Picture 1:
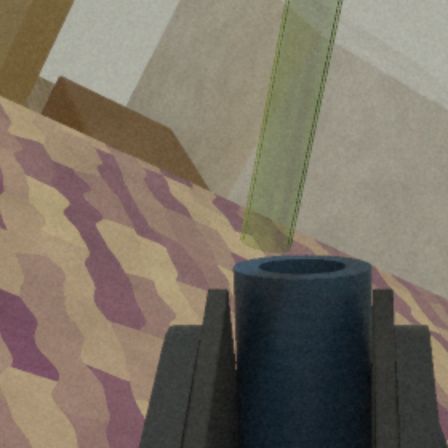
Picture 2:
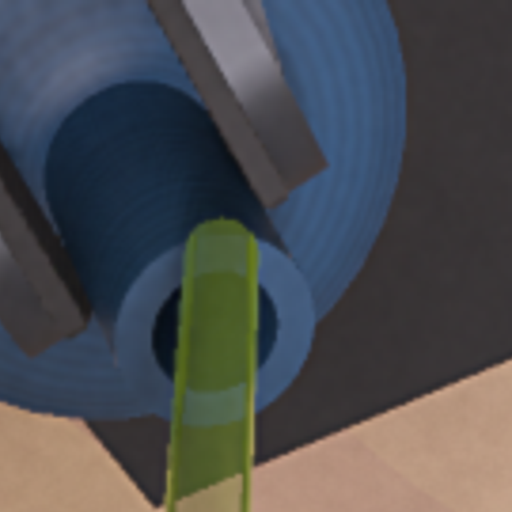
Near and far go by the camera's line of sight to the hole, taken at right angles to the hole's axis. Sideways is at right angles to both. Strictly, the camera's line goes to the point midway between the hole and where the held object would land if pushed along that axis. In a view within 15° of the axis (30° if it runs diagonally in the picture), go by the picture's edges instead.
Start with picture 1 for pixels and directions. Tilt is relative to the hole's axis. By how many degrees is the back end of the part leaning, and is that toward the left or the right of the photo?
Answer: 12.4°, toward the right.

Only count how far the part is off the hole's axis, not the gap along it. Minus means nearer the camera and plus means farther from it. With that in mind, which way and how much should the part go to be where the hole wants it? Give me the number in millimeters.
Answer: +7 mm

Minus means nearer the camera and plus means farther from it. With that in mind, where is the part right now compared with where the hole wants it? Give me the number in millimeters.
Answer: -7 mm

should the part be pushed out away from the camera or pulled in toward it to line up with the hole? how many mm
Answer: pushed out away from the camera, 7 mm

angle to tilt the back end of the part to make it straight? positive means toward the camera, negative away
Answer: -8.4°

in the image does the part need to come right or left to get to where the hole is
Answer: right
